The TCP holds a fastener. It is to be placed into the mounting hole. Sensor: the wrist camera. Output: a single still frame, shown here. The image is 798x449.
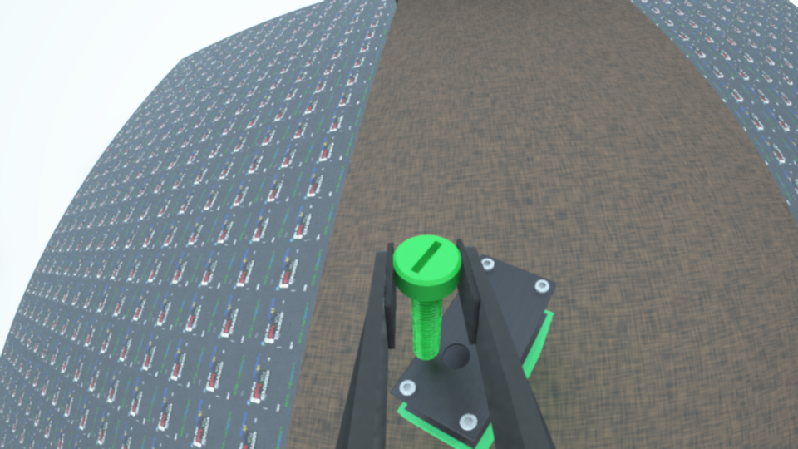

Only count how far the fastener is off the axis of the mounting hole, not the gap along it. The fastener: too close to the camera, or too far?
Too far
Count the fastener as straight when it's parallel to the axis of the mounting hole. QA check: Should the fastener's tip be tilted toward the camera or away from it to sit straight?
The tip should be tilted 5° away from the camera.
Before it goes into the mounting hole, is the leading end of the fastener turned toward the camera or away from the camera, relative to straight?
toward
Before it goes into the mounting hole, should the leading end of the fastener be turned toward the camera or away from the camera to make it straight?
away
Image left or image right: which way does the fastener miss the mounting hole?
Image left
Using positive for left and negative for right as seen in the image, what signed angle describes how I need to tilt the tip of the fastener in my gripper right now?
-9°
